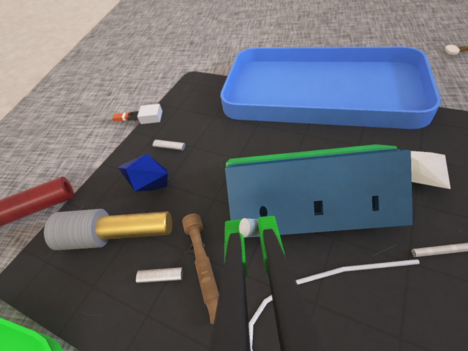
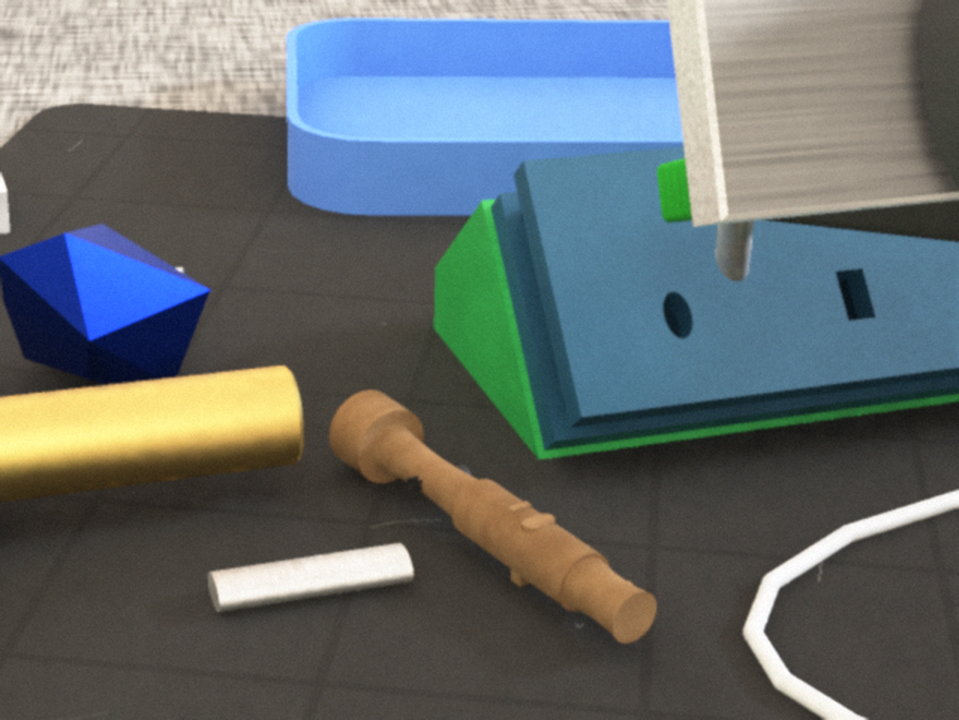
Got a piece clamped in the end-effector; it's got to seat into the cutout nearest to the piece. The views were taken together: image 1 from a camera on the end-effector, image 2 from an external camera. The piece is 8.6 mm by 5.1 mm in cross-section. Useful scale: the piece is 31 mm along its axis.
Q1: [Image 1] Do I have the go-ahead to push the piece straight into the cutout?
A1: No. Tilt the piece's tail end 15 degrees to the right and 19 degrees away from the viewer, pivoting on its tip. Turn it 3 degrees anticlockwise, as seen from its tail end. Shift the piece 2 mm to the right. Then slide it straight in.
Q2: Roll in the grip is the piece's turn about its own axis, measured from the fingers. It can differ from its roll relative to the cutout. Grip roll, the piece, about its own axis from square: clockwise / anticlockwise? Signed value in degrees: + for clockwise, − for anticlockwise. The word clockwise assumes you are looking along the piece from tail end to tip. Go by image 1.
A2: 8
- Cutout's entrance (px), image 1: (263, 212)
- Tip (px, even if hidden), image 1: (261, 227)
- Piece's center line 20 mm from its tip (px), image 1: (251, 227)
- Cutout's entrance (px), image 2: (677, 315)
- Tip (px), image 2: (732, 260)
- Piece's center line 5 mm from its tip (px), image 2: (734, 241)
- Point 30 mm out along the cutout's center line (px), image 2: (745, 252)
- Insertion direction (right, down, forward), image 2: [-0.27, 0.32, 0.91]
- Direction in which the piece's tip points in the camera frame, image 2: [0.05, 0.55, 0.83]
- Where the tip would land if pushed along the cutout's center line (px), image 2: (669, 318)
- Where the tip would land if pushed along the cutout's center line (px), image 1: (260, 213)
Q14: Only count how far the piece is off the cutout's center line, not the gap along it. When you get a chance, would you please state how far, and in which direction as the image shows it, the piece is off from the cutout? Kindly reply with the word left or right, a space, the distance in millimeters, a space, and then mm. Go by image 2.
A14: left 2 mm
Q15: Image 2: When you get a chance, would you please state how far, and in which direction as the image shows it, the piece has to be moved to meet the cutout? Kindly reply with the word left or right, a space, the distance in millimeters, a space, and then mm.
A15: right 2 mm
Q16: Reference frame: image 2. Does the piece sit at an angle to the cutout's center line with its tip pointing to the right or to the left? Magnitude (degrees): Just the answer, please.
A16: 18 degrees right
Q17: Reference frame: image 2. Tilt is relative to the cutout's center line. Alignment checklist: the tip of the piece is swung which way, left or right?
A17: right
